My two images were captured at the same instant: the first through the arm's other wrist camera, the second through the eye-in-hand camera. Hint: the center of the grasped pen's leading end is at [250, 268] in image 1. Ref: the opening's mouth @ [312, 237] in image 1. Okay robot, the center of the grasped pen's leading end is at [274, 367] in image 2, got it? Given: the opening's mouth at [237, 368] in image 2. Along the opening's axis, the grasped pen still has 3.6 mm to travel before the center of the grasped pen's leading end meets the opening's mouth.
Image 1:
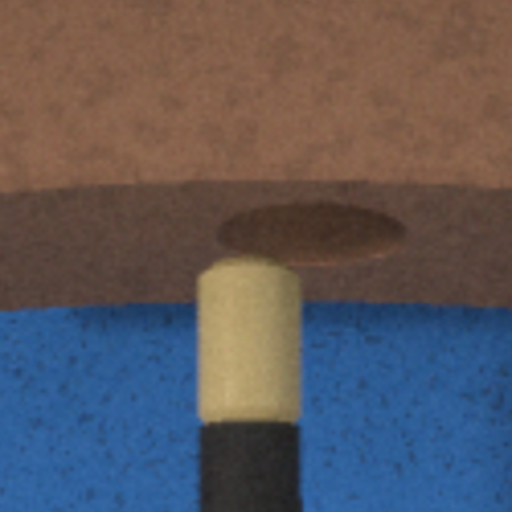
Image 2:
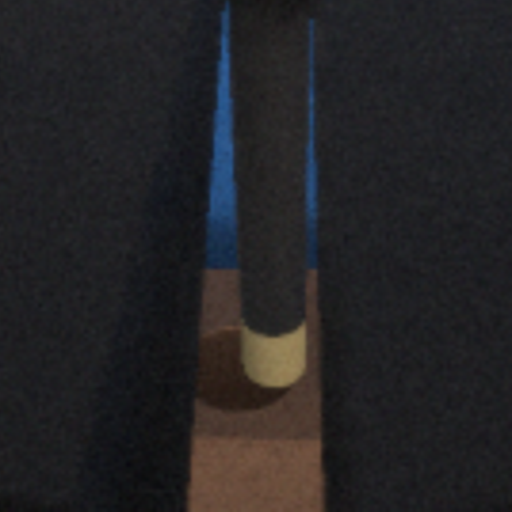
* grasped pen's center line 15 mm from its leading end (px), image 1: [249, 448]
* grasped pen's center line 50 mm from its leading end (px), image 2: [269, 110]
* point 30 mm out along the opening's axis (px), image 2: [230, 236]
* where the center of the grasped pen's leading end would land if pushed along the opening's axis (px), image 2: [274, 381]
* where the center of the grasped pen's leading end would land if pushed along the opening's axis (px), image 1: [250, 227]
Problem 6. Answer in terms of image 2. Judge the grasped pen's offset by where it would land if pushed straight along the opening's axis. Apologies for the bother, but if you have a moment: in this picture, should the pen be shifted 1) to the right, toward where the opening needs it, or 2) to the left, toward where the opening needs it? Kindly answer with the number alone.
2
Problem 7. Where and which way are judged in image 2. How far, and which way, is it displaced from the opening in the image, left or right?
4.9 mm right
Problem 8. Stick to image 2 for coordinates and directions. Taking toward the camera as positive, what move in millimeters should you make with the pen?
-2.6 mm
